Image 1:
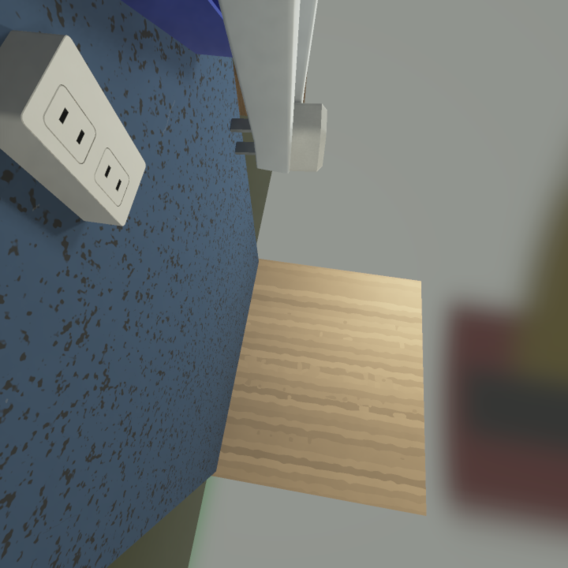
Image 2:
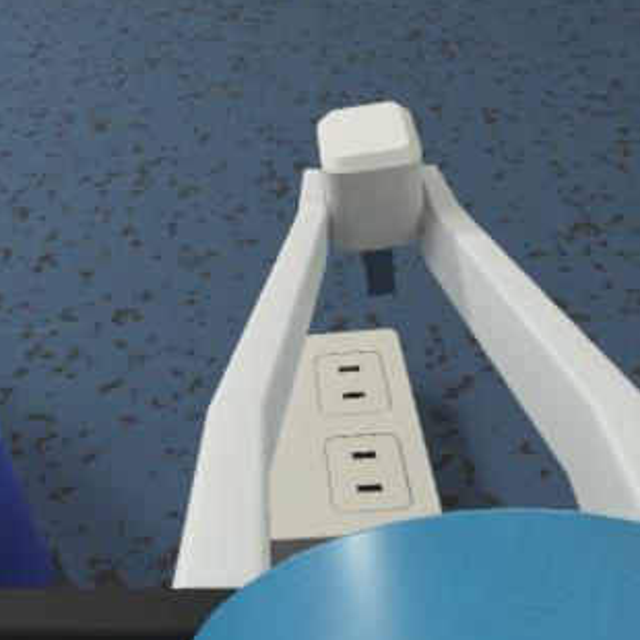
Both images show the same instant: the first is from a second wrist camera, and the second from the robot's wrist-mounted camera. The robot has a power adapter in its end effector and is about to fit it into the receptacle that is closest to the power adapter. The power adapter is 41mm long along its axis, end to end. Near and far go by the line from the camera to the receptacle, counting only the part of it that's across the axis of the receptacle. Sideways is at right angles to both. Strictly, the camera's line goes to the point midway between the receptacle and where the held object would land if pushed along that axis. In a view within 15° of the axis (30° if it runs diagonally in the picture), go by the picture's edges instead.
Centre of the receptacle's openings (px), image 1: [72, 126]
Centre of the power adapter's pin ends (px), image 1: [233, 137]
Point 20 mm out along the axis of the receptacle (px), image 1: [111, 131]
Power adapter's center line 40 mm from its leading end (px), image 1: [322, 139]
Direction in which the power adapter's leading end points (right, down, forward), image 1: [-1.00, -0.06, 0.07]
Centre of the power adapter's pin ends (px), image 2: [378, 277]
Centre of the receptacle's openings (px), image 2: [366, 471]
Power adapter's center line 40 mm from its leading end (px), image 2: [366, 131]
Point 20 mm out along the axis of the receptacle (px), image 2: [367, 428]
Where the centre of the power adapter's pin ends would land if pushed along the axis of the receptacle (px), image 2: [374, 489]
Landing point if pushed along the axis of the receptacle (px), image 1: [62, 117]
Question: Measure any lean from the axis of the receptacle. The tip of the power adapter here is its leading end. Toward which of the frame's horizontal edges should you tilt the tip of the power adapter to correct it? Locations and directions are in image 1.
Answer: Toward the top edge
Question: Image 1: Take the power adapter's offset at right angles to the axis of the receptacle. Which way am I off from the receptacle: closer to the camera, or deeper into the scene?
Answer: Closer to the camera.
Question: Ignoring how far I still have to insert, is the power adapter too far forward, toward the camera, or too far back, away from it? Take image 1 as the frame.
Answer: It's too far forward.
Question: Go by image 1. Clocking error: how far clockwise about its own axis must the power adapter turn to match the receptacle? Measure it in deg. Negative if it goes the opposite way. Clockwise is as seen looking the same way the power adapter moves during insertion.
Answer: -2
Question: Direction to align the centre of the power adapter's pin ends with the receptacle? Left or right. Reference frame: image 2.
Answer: Left
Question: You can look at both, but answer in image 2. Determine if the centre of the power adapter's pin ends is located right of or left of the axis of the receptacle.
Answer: Right
